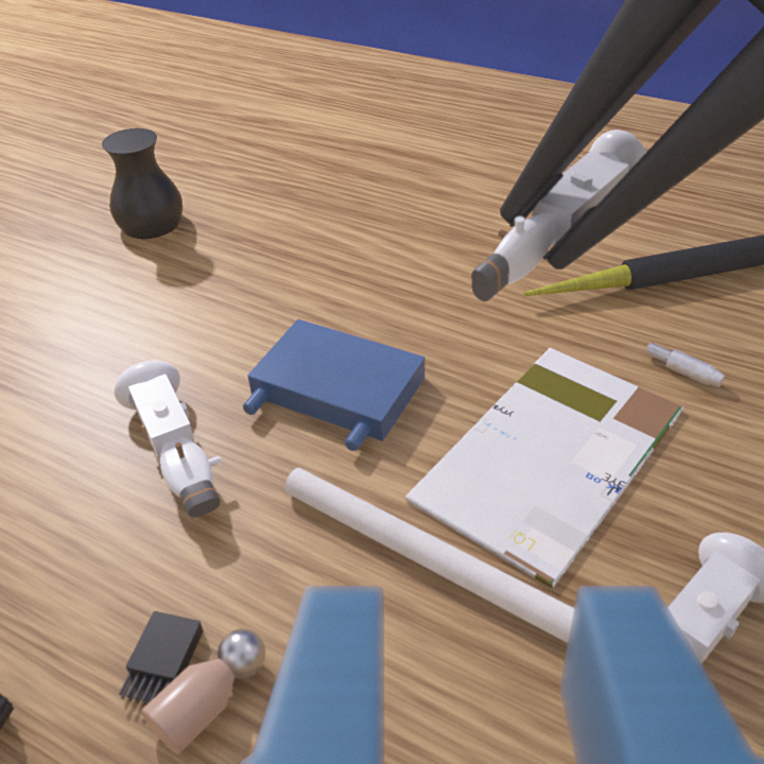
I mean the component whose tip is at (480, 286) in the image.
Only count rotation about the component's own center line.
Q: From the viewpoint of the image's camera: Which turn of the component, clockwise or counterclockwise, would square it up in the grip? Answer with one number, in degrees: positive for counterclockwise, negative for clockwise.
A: -28
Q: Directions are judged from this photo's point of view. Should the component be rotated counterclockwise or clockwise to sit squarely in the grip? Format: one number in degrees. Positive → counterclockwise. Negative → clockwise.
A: -28
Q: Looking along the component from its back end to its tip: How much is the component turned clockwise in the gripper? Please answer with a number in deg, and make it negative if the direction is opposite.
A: +28
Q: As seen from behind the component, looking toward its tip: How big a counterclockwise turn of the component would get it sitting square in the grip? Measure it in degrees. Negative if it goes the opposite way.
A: +28
